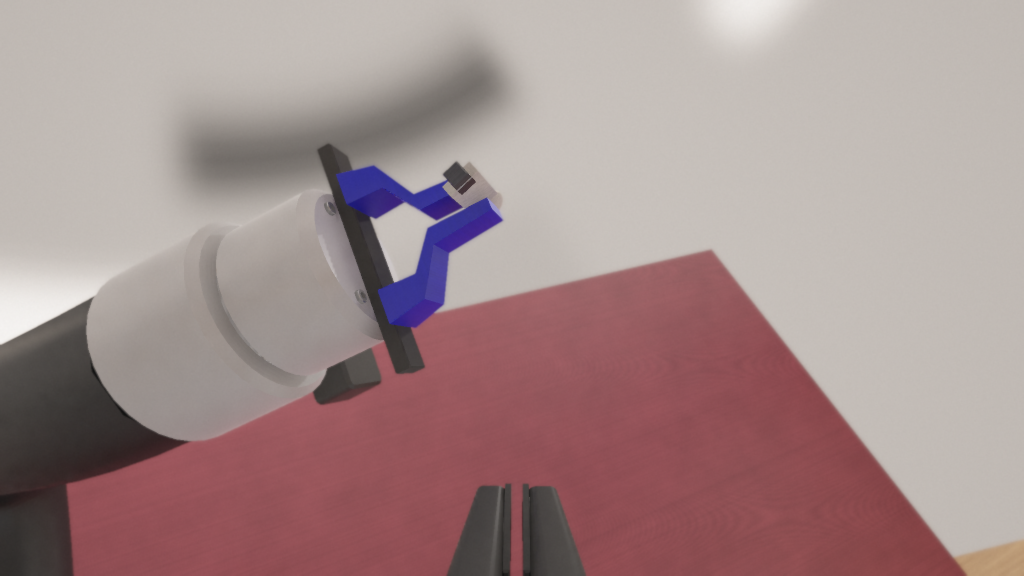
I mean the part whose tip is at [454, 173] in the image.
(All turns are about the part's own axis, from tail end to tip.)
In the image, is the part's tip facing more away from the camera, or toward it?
Toward
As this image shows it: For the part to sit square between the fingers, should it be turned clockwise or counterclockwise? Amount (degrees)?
Clockwise, 18 degrees
